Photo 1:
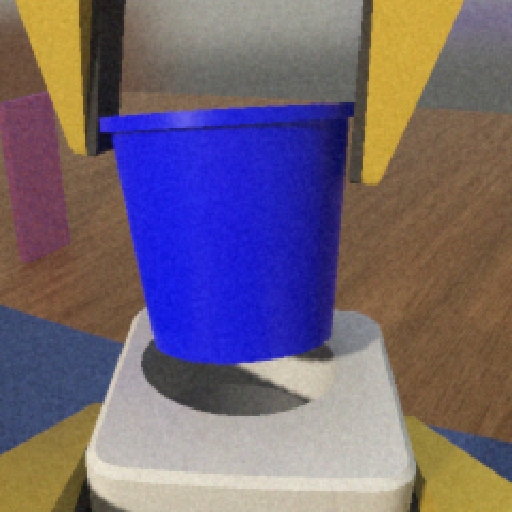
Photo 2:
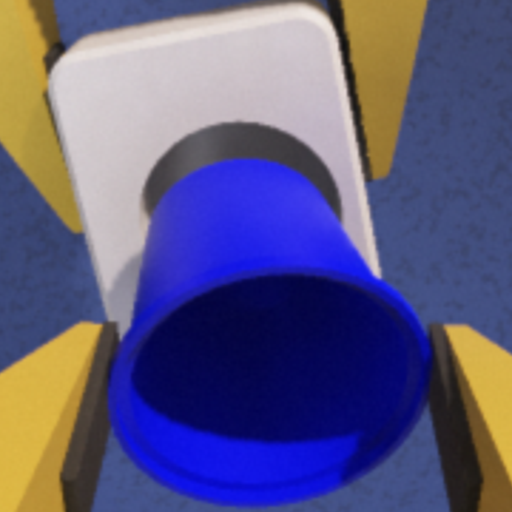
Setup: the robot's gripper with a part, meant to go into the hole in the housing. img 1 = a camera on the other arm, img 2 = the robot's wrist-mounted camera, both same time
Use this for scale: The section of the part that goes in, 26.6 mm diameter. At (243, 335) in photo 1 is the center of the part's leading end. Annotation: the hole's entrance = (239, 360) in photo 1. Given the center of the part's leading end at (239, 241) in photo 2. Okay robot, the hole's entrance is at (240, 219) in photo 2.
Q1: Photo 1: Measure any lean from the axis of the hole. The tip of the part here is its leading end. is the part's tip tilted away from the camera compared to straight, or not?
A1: no
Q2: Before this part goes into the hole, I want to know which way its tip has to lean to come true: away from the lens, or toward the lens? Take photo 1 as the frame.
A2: Away from the lens
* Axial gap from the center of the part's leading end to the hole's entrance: 3.2 mm
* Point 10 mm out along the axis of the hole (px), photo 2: (238, 245)
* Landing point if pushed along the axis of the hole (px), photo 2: (240, 232)
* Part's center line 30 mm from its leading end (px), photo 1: (230, 135)
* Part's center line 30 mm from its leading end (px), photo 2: (268, 378)
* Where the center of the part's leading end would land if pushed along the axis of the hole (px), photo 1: (242, 354)
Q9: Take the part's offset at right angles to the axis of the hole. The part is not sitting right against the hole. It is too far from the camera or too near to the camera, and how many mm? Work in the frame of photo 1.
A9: Too far from the camera, by 2.0 mm.
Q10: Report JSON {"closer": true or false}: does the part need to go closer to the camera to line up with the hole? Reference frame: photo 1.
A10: {"closer": true}
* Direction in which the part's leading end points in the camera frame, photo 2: [-0.12, -0.35, 0.93]
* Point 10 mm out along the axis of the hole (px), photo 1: (241, 301)
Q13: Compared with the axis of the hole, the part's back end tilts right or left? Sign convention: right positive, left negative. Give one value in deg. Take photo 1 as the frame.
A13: -5.3
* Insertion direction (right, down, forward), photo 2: [0.02, -0.16, 0.99]
